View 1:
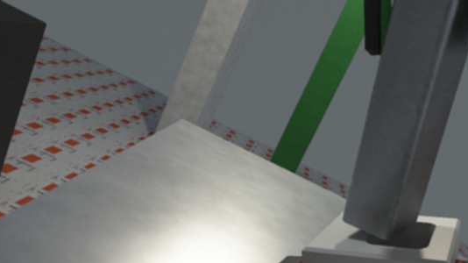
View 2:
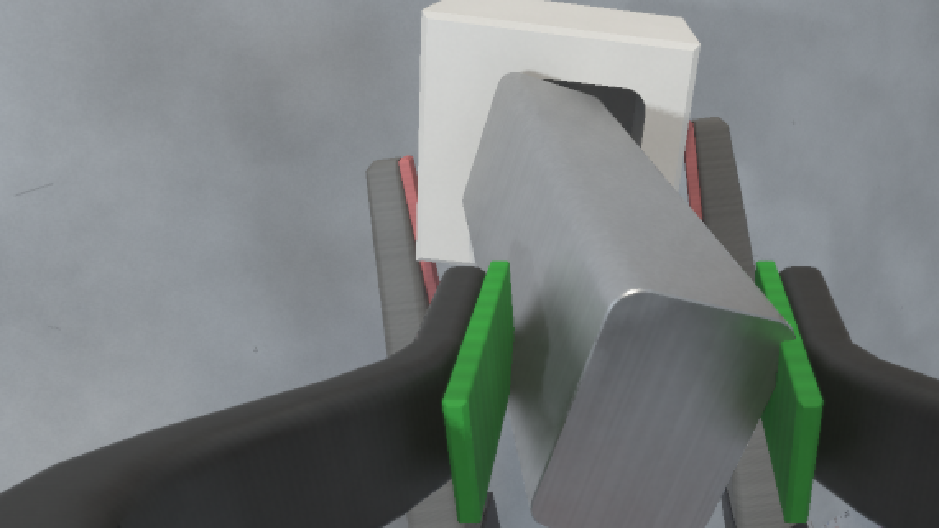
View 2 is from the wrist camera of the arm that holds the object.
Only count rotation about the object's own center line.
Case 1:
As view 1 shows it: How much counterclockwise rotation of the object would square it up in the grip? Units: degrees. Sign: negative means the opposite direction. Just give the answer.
+21.2
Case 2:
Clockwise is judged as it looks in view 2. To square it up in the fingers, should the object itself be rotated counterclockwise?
Yes
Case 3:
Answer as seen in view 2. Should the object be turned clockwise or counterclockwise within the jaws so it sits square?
Counterclockwise
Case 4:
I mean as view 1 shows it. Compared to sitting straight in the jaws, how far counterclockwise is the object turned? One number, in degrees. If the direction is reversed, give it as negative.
-21.2
